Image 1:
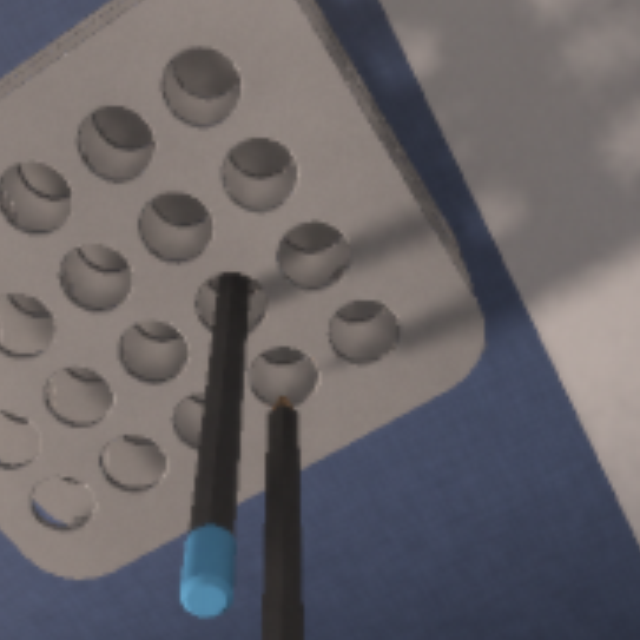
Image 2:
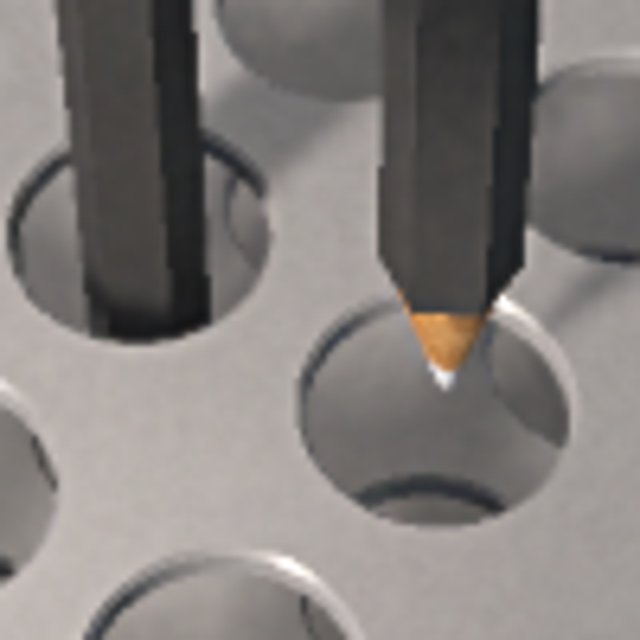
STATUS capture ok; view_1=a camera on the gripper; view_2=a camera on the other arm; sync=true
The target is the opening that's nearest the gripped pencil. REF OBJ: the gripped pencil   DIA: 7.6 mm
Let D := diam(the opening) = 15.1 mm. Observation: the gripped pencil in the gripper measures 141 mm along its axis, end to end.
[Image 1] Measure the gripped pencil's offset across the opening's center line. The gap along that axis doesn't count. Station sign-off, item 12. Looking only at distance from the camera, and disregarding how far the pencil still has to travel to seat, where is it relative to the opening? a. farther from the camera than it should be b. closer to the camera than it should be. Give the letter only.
a
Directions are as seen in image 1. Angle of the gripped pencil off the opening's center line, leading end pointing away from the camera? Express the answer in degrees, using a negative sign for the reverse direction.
0
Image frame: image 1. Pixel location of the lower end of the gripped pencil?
(283, 394)
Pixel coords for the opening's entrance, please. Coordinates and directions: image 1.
(284, 378)
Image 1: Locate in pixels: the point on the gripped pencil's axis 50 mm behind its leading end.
(283, 521)
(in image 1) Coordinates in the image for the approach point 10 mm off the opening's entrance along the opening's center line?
(284, 399)
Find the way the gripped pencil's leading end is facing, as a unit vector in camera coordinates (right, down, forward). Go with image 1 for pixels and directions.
[0.00, -0.52, 0.86]
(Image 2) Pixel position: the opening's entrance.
(437, 402)
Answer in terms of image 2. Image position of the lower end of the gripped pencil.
(446, 380)
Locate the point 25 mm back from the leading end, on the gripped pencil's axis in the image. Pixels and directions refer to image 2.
(456, 112)
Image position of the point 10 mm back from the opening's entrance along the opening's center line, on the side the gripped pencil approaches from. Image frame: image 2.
(441, 305)
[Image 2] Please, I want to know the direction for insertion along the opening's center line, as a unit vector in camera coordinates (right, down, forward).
[0.00, 0.64, 0.77]
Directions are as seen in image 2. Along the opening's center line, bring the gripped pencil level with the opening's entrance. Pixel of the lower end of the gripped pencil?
(444, 424)
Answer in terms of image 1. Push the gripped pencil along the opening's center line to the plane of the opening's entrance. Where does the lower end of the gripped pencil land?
(283, 384)
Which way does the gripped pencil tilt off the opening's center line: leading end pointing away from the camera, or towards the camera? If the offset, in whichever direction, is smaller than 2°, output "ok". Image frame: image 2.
ok
